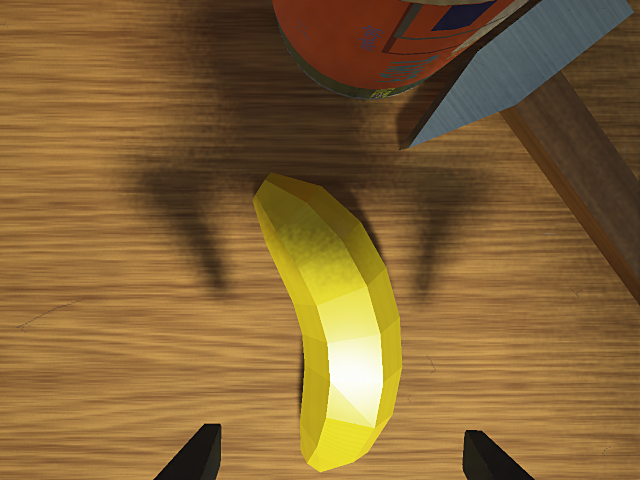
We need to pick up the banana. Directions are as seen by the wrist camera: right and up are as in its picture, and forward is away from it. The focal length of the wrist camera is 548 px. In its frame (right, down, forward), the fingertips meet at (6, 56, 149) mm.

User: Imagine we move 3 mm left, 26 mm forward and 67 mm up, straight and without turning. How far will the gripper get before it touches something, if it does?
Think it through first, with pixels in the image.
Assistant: Path of the gripper's tip: (342, 445) to (329, 206)
Height above the table: 61 mm to 27 mm
Nothing is in the way.
Answer: All the way

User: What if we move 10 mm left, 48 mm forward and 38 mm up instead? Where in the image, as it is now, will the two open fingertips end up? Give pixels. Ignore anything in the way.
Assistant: (216, 288) and (400, 293)
